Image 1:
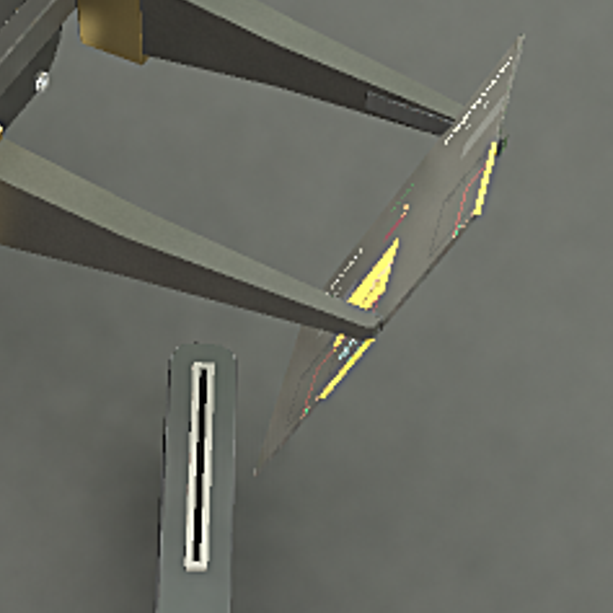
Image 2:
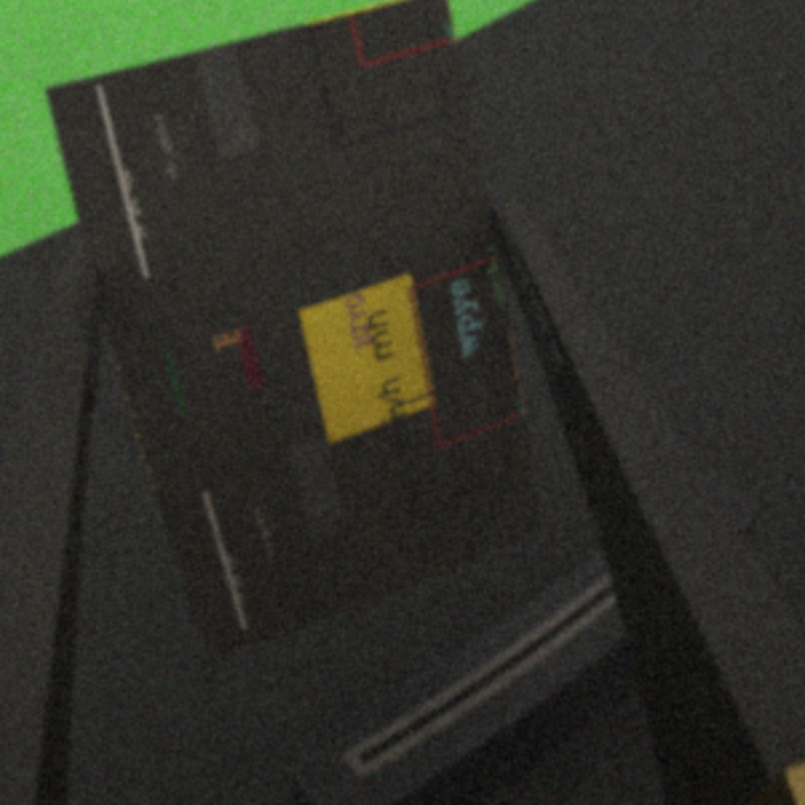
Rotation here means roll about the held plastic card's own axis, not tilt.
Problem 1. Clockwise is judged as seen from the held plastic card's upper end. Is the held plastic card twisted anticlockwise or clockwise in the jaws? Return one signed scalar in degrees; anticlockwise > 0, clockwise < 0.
12

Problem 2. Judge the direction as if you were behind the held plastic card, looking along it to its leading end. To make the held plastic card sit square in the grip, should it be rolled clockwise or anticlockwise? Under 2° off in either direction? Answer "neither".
Clockwise

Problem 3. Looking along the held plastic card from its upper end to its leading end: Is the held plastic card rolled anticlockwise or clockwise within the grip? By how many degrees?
Anticlockwise, 12°

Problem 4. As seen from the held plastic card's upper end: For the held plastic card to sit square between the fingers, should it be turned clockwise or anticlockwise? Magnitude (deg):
Clockwise, 12°
